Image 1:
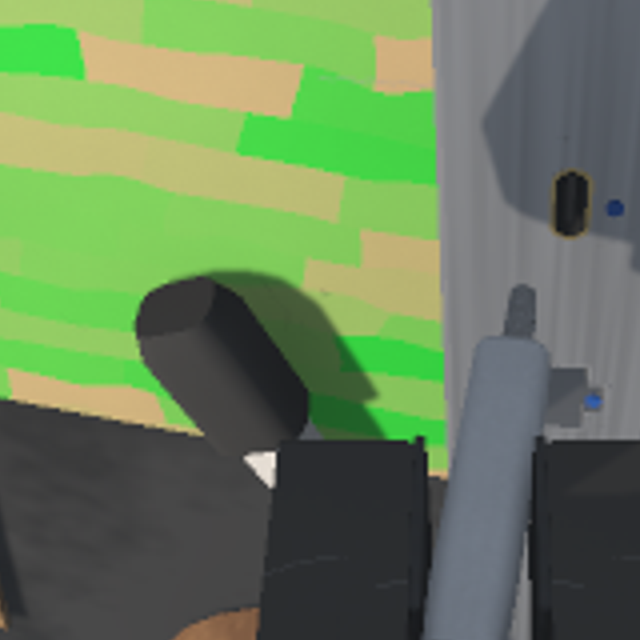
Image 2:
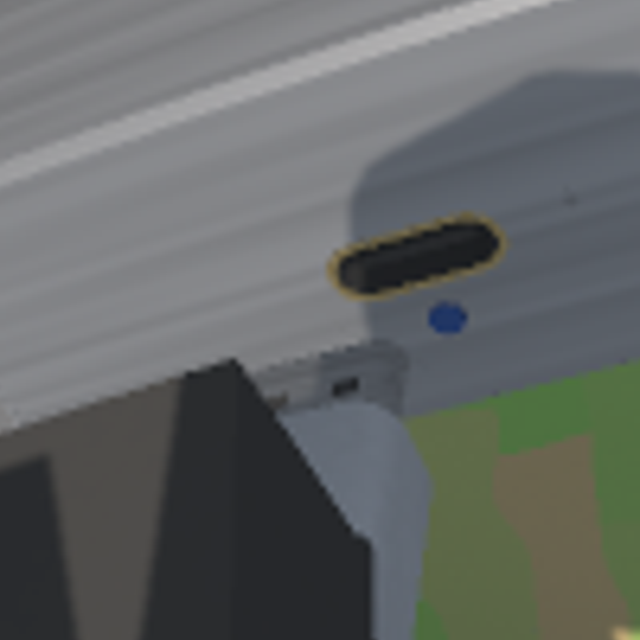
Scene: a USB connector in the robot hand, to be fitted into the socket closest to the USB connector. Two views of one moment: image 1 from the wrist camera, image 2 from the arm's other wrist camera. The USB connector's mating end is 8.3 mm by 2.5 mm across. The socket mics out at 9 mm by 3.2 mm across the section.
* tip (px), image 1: (523, 310)
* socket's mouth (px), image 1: (571, 205)
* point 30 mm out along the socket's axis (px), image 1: (563, 454)
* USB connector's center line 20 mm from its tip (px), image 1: (491, 490)
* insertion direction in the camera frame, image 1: [0.07, -0.77, 0.64]
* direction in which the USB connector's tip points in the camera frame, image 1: [0.16, -0.79, 0.60]
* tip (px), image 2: (328, 370)
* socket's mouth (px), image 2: (416, 257)
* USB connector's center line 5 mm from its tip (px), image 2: (315, 439)
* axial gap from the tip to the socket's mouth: 11.7 mm
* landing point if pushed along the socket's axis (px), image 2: (336, 215)
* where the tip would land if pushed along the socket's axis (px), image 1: (528, 222)
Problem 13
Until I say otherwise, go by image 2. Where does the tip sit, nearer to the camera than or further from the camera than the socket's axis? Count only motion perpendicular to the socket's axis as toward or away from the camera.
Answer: nearer
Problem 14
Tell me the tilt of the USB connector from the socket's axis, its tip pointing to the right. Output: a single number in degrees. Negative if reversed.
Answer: 4.5
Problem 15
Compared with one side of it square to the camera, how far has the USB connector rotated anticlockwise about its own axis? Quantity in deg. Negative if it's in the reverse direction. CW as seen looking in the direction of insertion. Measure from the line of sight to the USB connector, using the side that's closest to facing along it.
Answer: 31.3
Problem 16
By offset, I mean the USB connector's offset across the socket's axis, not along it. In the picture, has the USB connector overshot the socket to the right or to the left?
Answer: It has overshot to the left.
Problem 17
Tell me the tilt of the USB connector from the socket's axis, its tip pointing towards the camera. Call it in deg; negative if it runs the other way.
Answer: -3.6
